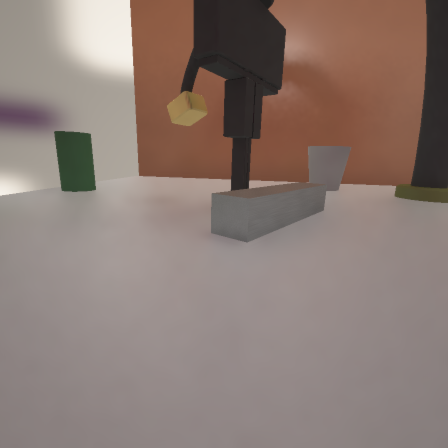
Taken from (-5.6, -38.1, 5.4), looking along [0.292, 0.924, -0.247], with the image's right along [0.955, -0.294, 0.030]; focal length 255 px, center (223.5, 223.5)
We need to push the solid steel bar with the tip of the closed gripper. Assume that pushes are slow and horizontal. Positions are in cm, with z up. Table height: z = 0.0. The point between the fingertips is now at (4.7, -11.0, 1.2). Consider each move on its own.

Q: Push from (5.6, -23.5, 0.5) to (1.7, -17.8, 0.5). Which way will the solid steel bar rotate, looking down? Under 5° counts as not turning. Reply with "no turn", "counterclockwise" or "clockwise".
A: clockwise

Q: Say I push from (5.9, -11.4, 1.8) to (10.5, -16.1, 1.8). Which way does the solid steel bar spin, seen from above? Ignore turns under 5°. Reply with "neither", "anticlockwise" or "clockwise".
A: clockwise
